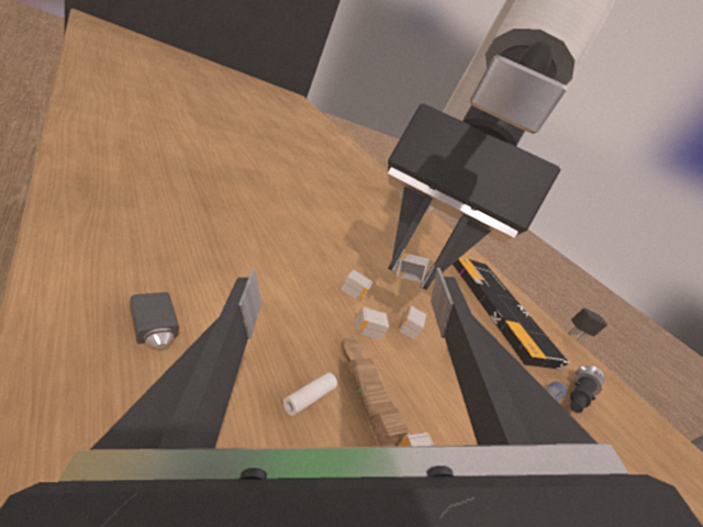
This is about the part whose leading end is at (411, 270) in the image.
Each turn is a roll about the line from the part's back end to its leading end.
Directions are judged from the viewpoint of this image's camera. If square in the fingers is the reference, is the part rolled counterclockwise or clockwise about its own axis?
counterclockwise
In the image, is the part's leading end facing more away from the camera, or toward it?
toward
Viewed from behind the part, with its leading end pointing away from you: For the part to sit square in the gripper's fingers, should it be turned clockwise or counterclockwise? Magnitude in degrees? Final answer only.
counterclockwise, 16 deg
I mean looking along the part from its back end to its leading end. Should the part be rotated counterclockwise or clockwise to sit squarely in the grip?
counterclockwise
